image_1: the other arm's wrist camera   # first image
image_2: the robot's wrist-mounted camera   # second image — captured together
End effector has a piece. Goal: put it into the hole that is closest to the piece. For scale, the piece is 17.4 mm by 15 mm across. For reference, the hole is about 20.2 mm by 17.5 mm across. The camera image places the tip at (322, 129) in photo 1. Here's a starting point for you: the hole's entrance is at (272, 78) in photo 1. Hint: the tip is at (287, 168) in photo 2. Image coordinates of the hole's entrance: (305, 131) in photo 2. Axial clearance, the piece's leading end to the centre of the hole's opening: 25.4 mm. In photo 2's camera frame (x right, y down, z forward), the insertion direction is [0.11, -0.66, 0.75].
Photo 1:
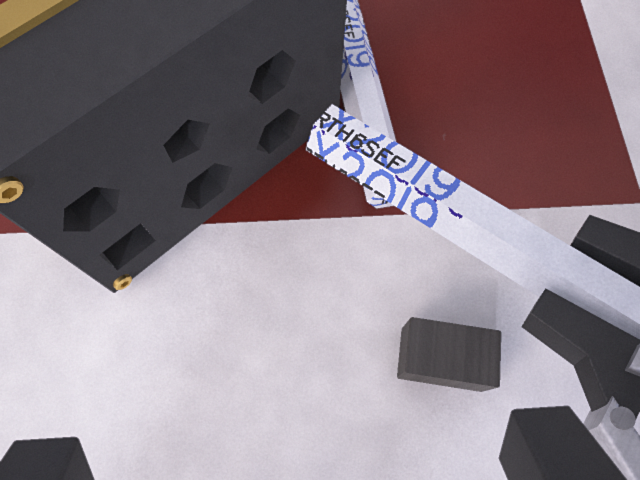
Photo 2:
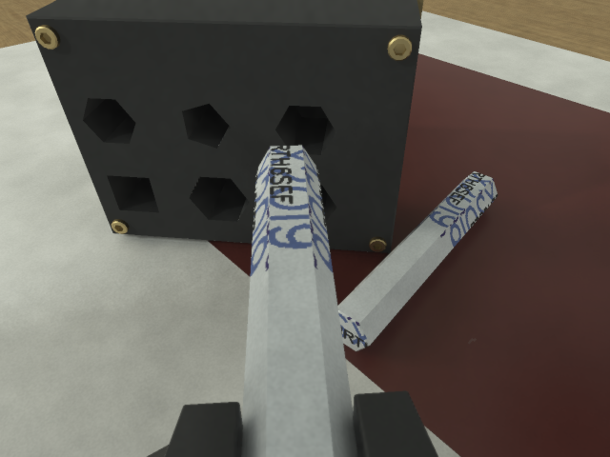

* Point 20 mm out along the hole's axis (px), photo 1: (315, 117)
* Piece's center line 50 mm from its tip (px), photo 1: (468, 218)
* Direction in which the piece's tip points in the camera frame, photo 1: [-0.80, -0.55, 0.24]
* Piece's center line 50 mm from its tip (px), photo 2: (292, 299)
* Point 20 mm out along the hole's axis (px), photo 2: (296, 164)
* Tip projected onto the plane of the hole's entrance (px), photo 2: (299, 126)
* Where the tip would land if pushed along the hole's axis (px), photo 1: (266, 77)
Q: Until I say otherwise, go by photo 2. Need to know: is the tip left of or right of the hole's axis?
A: Left
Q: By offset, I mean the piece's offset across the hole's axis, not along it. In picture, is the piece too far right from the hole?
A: No
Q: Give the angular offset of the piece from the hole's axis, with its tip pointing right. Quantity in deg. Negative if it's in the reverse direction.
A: -10
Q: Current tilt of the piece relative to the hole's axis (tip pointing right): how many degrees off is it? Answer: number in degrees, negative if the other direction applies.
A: -10
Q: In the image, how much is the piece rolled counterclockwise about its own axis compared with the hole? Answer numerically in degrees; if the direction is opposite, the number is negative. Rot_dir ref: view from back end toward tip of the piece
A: 0
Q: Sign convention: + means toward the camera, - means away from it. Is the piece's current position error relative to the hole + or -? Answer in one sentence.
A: The error is +.
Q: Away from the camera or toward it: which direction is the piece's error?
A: Toward the camera.
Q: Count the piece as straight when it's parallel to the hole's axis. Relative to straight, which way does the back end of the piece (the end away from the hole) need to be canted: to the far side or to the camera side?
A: Far side
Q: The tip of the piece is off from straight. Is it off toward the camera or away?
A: away
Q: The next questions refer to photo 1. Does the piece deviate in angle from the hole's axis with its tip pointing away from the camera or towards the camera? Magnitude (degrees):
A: Towards, 3°
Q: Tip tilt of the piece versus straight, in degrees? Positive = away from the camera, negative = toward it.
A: -3°
